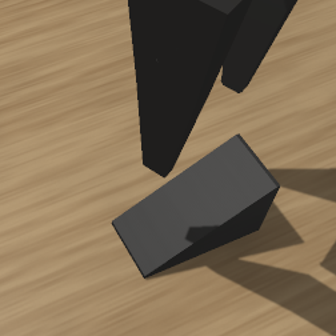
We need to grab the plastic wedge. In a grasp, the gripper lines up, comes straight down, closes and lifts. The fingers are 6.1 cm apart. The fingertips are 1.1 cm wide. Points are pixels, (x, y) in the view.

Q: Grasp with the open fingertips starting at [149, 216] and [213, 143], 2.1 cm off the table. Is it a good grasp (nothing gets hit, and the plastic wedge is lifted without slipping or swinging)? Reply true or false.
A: false
